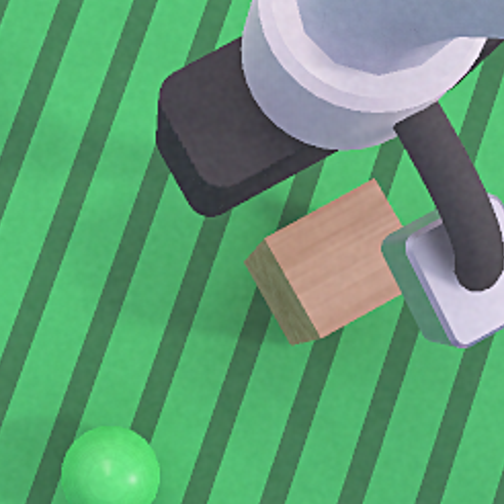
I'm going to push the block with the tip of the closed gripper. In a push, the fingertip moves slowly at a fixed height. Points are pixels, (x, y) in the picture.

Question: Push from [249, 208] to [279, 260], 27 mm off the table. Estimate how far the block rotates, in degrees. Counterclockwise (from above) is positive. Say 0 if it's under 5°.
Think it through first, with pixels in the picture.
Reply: In the picture, it goes mostly down.
The center of mass is at [329, 268]. Projected to the push's height, it's at [324, 271].
The push's line passes left of the center of mass.
Pushing down, left of the center of mass, turns it counterclockwise.
Answer: 9
